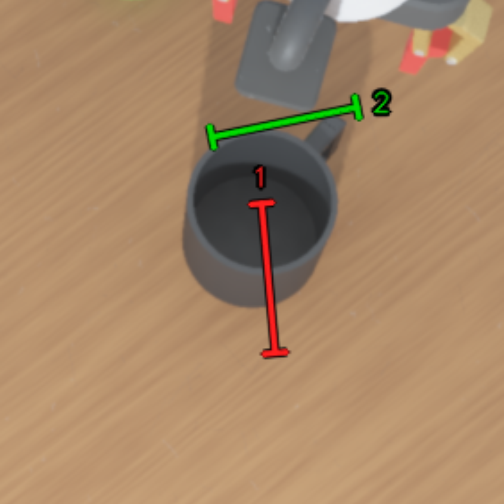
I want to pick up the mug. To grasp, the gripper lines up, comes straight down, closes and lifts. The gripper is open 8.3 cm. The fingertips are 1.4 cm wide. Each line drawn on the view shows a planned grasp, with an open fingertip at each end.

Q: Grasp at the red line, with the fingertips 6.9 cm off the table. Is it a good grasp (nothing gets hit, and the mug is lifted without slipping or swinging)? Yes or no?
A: Yes
